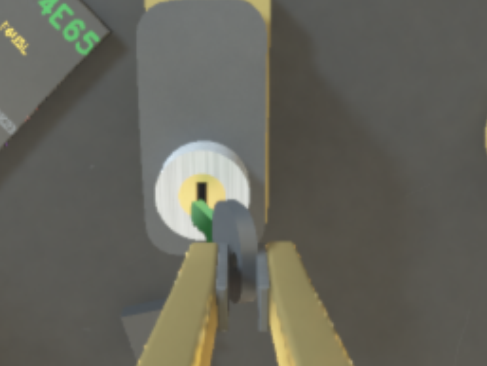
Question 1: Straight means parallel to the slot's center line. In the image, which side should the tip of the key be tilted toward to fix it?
Right
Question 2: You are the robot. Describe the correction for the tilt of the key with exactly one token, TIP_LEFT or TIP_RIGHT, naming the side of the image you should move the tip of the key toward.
TIP_RIGHT
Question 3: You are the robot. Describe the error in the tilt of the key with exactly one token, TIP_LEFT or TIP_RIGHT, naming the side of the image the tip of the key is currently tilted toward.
TIP_LEFT
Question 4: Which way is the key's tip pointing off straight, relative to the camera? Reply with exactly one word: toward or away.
away
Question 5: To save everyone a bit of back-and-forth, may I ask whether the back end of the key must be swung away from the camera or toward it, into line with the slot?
Away
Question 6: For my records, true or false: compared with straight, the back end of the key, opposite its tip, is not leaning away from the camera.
True
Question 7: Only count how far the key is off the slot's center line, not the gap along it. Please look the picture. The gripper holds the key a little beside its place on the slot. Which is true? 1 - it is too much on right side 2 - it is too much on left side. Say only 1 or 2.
2
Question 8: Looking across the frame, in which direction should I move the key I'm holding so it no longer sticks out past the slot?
To the right.
